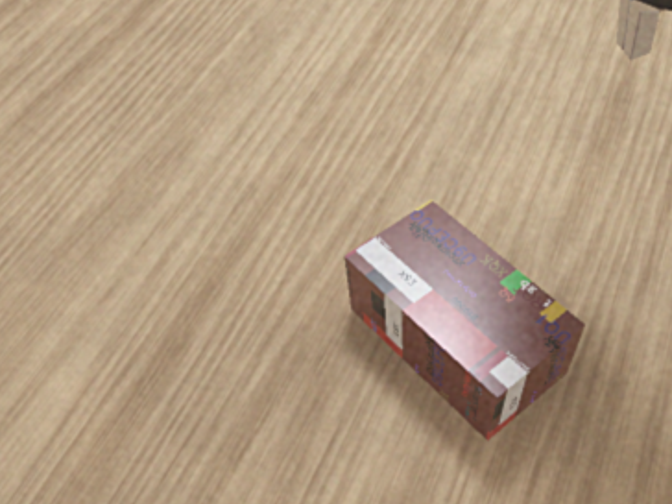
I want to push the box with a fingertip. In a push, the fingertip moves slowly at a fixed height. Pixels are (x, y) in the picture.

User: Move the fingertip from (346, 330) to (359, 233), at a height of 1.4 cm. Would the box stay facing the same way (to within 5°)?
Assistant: No.
